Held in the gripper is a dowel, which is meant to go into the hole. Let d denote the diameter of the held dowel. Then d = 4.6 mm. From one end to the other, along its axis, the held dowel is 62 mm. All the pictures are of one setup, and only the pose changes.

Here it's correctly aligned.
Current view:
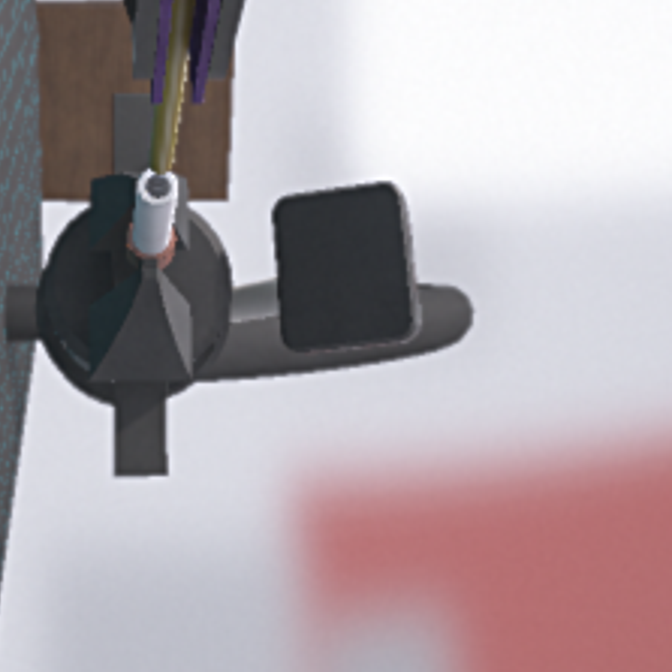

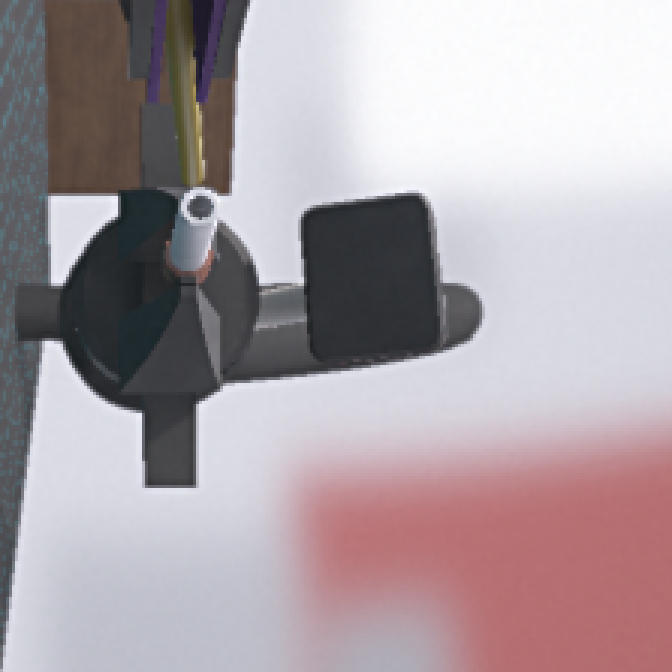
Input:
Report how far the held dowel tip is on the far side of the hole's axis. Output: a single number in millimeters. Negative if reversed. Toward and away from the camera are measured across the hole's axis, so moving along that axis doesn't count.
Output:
1.1

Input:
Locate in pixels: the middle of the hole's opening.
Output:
[199, 207]

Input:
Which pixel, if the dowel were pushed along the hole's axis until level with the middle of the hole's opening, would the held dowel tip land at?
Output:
[187, 199]

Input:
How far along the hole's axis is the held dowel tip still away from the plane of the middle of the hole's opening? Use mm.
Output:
11.5 mm

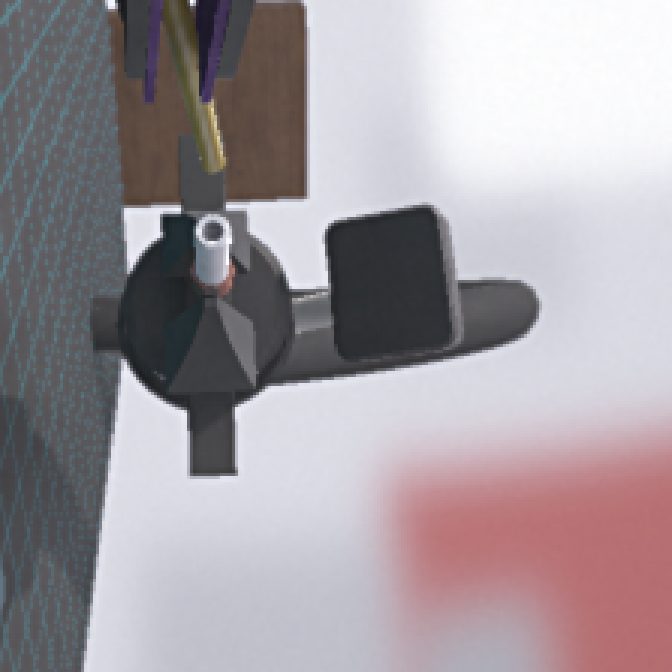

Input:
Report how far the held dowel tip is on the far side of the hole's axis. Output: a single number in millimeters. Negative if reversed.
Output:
-2.3

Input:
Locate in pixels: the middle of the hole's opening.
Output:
[212, 231]

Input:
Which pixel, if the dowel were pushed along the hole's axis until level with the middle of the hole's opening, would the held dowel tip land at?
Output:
[212, 240]

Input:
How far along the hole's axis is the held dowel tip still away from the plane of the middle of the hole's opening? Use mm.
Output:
44.9 mm

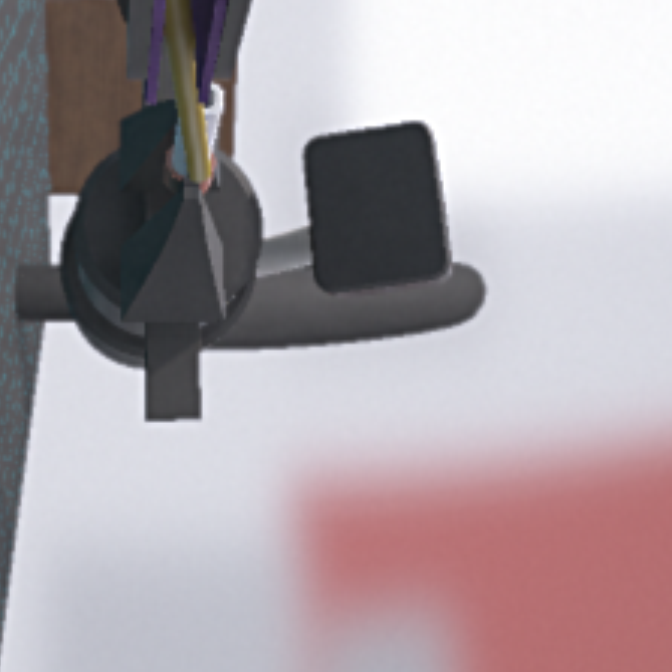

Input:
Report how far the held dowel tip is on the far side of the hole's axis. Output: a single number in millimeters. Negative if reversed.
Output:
-17.1

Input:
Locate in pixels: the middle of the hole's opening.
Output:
[202, 97]

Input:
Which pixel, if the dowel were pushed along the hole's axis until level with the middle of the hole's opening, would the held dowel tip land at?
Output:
[199, 174]

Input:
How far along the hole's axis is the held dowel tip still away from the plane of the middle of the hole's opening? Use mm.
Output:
0.4 mm

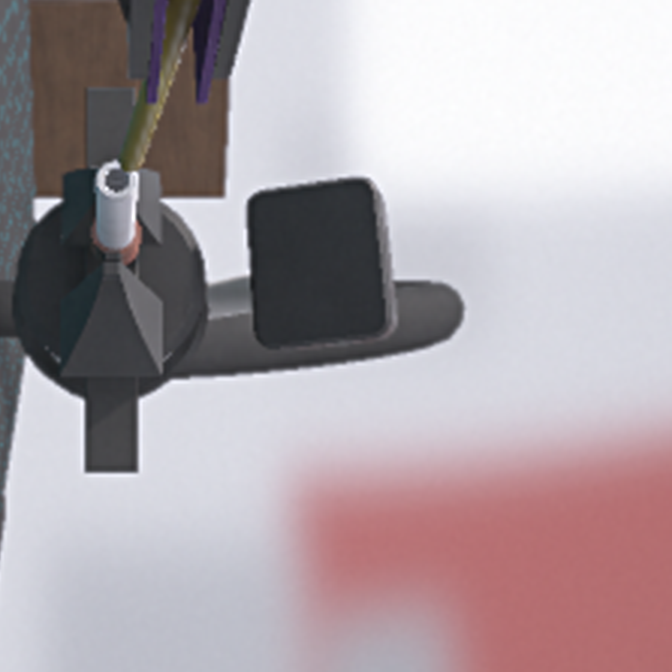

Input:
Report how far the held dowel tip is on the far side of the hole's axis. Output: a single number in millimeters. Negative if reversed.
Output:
0.0

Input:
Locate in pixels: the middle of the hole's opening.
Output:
[116, 180]

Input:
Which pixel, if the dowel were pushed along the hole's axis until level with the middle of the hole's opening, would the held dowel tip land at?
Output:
[128, 180]

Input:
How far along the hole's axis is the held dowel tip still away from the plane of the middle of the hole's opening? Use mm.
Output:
8.7 mm

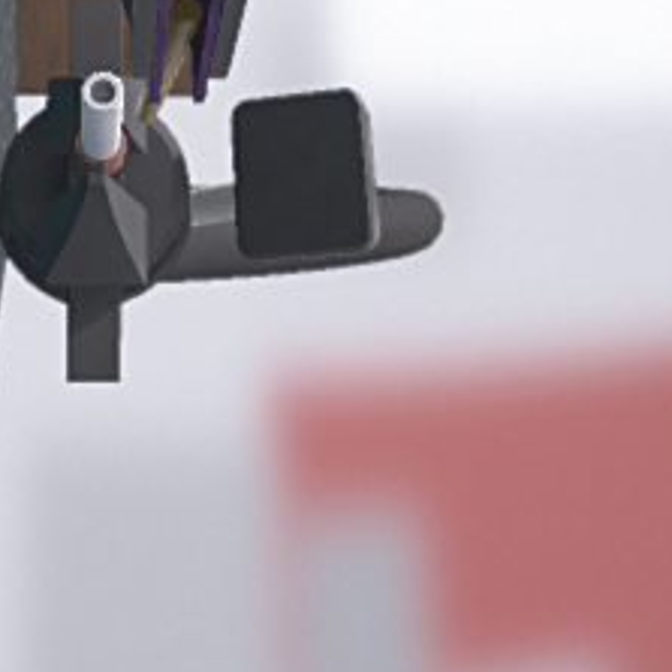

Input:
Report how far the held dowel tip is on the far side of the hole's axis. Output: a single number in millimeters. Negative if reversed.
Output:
-3.8

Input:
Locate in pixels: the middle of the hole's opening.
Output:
[102, 91]

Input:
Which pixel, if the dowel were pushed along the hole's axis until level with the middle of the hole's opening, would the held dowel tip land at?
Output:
[146, 113]

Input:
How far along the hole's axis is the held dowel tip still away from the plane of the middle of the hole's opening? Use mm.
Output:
0.4 mm
